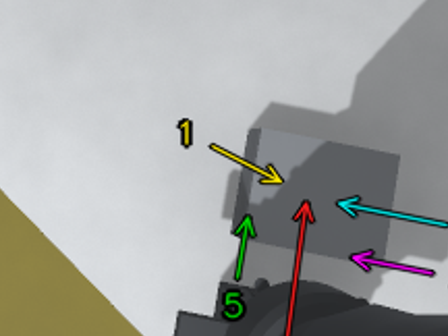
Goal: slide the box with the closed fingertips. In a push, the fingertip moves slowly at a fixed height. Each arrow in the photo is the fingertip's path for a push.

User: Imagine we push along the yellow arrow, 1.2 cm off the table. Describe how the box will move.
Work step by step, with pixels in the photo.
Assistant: The push goes from (212, 146) to (280, 181).
In the photo, it goes mostly right.
The center of mass is at (312, 195).
The push's line passes through the center of mass.
Pushing right, through the center of mass, slides it with almost no turn.
Answer: It slides along with almost no turn.
